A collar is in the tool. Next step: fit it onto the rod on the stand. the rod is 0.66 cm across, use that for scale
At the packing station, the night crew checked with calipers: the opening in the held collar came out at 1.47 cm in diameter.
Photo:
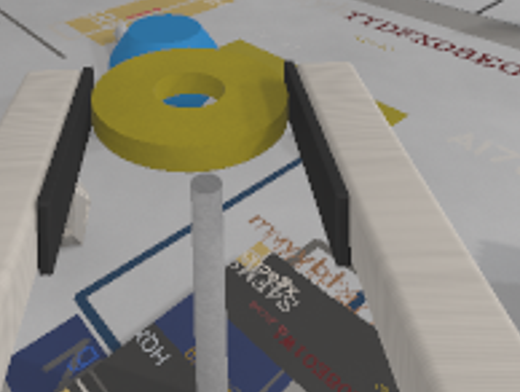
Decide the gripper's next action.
Shift the collar 3.0 mm right. Then guide it straight on.
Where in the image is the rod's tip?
x=206, y=183
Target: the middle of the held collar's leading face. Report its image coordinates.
x=189, y=111
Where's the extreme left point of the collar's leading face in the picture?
x=93, y=113
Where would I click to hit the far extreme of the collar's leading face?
x=189, y=67
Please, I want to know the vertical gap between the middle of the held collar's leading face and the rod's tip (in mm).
15.2 mm
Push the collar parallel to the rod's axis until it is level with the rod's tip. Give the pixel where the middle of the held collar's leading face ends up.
x=192, y=184
